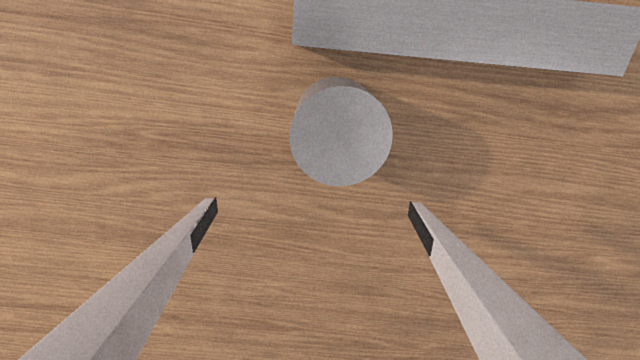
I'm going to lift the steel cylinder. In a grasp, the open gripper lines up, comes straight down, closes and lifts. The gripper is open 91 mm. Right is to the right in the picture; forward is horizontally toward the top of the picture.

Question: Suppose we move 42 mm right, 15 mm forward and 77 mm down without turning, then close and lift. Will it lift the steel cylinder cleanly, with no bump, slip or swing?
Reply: No

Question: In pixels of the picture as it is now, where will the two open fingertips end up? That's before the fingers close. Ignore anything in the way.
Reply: (309, 132) and (442, 135)

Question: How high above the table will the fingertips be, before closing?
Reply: 40 mm
